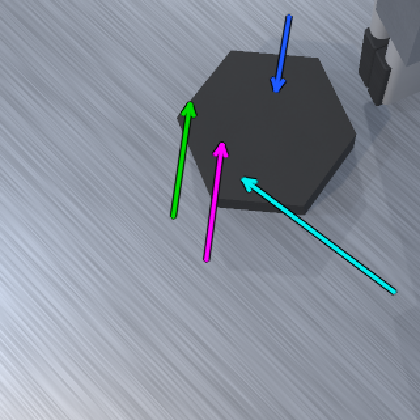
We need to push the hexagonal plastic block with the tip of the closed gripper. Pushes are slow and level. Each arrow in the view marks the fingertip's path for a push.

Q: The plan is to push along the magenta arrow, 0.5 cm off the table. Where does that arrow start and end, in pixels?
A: From (206, 259) to (221, 144)

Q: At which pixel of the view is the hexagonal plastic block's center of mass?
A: (267, 133)

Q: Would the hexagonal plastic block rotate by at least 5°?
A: Yes.
